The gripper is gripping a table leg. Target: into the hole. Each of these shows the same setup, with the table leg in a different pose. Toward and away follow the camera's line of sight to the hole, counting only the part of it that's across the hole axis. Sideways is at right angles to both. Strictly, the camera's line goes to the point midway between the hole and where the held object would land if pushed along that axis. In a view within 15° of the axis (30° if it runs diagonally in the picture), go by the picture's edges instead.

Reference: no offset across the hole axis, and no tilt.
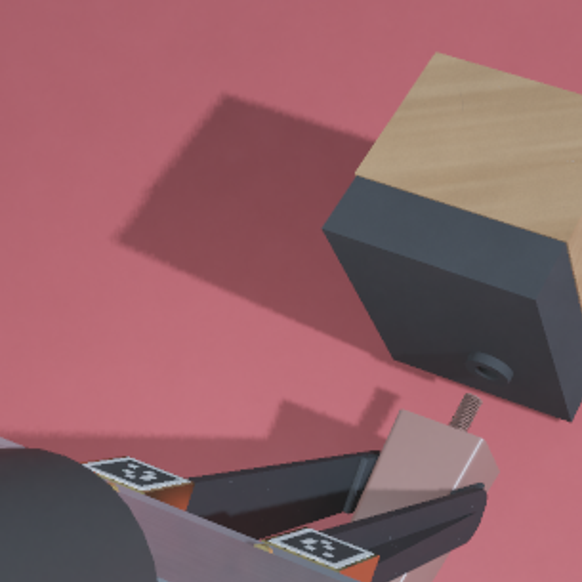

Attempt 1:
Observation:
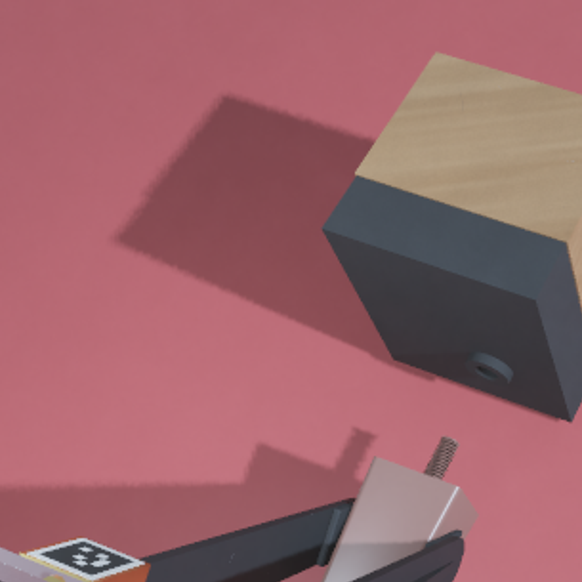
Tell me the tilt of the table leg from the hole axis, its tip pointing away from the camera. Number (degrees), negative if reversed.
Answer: -2

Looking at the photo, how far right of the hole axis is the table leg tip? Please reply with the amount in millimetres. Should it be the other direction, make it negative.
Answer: -0.2

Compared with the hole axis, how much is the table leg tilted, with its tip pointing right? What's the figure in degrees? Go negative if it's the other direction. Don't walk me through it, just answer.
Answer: -1

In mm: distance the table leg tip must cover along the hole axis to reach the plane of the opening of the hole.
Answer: 22.3 mm

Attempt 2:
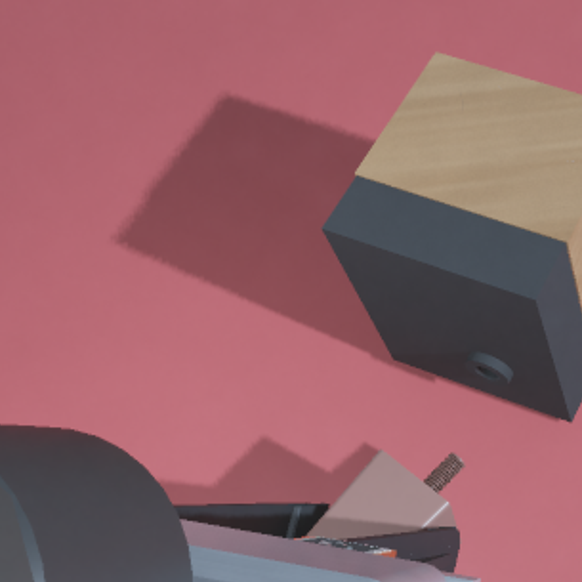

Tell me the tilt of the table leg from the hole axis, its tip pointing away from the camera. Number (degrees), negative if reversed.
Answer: 1

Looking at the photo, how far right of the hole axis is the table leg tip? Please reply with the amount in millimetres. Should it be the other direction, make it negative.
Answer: 4.2

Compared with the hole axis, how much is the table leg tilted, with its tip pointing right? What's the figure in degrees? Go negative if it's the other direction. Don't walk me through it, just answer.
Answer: 17

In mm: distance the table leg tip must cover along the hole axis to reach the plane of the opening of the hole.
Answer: 26.3 mm

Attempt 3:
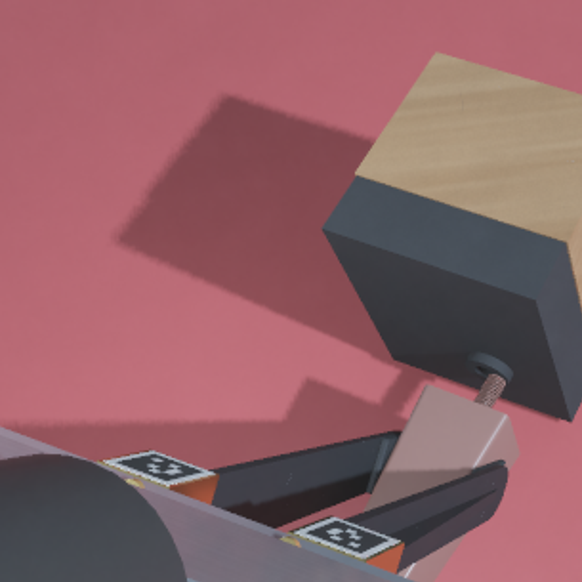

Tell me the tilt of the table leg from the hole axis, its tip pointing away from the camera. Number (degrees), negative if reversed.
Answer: 3

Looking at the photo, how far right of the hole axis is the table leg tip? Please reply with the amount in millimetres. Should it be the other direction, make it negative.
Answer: 3.6

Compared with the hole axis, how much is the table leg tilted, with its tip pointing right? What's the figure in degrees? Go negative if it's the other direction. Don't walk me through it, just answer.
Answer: 3

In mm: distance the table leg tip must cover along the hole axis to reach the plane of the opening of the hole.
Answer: 0.3 mm

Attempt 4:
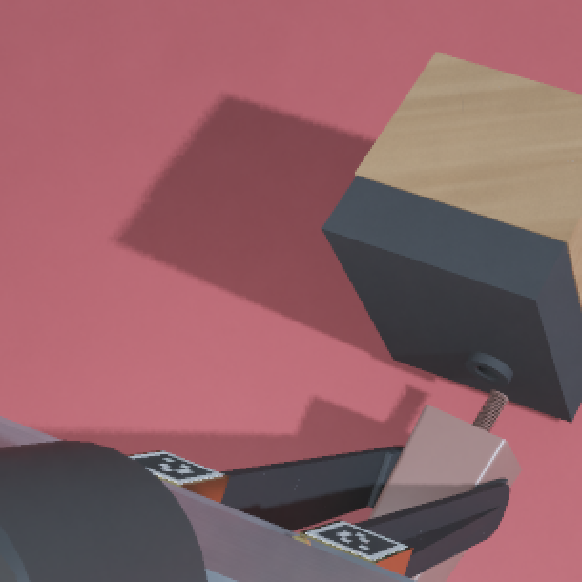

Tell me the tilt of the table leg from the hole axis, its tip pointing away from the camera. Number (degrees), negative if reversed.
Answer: -4

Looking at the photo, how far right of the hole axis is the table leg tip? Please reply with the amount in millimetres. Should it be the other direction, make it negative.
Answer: 6.5

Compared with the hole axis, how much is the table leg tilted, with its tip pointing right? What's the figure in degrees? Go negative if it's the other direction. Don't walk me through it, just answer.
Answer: 3

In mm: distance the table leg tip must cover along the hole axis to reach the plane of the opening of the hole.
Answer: 4.3 mm

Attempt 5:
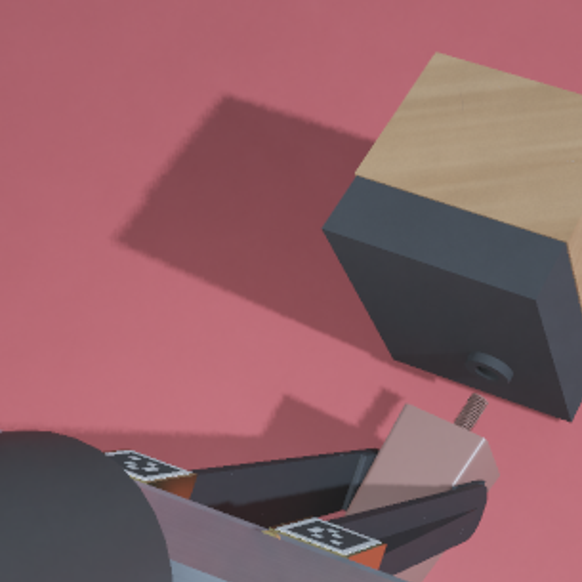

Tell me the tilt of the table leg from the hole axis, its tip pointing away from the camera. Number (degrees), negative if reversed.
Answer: 1

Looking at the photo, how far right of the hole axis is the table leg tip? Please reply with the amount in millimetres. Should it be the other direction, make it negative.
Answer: 1.7

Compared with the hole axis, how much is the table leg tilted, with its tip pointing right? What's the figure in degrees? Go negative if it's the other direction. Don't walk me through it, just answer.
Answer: 5

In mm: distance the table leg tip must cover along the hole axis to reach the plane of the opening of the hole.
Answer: 8.0 mm
